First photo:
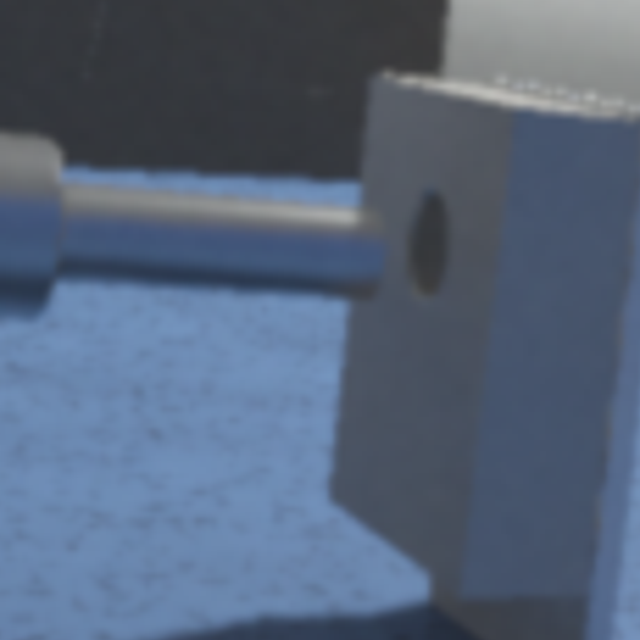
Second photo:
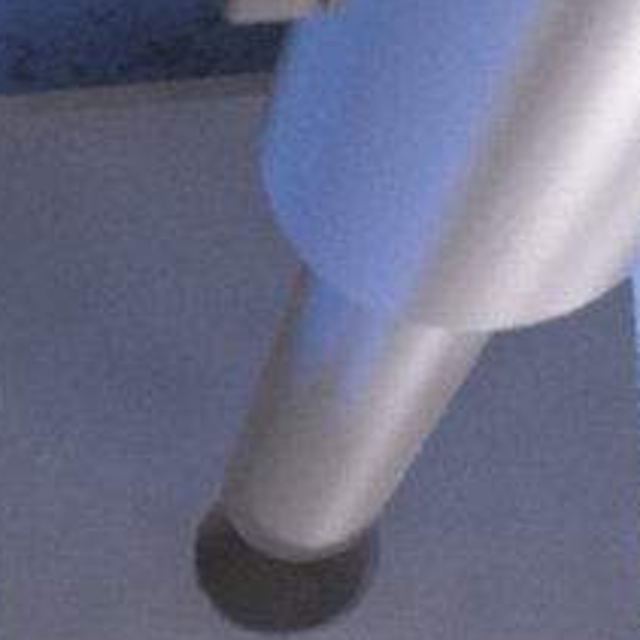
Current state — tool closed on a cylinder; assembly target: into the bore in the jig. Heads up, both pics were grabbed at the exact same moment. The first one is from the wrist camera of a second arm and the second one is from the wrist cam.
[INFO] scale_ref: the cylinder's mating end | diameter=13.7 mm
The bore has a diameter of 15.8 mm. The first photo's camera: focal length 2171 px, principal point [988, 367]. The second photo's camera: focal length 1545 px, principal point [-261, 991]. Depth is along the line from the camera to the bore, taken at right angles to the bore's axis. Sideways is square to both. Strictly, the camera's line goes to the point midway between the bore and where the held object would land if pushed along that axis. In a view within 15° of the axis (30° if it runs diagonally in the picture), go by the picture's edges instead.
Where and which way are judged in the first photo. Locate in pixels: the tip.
[369, 254]
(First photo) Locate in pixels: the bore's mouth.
[427, 245]
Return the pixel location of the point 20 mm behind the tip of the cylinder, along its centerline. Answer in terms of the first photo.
[229, 244]
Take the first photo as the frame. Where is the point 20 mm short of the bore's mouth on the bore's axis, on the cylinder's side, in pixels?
[291, 234]
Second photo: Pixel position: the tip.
[302, 486]
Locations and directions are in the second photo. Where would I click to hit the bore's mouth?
[282, 548]
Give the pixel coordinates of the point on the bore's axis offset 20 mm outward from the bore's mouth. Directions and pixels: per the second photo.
[337, 444]
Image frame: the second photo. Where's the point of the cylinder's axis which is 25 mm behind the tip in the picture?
[381, 325]
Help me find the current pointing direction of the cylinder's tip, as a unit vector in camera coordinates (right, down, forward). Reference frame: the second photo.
[0.13, 0.14, 0.98]
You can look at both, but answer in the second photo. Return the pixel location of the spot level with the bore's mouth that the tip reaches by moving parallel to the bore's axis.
[281, 528]
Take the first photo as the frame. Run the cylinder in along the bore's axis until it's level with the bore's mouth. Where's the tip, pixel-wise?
[425, 259]
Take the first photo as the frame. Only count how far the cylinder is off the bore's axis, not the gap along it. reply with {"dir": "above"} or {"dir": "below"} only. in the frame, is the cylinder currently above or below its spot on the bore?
{"dir": "below"}
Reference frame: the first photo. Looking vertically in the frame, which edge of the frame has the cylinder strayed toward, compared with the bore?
The bottom edge
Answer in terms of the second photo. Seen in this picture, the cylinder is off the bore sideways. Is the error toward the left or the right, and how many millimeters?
Toward the left, 1.0 mm
